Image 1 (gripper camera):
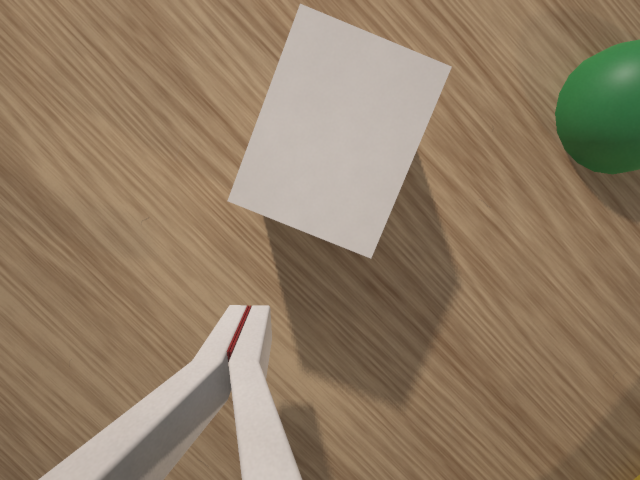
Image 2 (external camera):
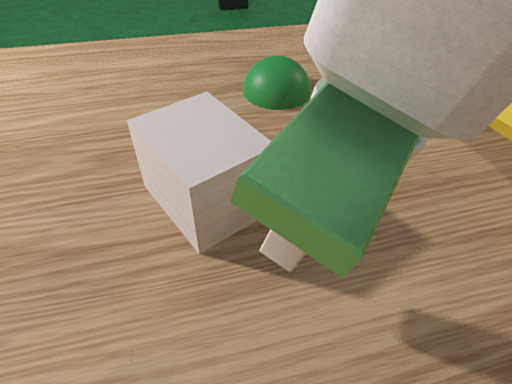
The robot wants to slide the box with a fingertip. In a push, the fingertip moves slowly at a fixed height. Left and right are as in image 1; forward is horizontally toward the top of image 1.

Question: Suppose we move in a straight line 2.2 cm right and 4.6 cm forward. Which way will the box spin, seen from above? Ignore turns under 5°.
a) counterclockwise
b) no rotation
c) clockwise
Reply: b
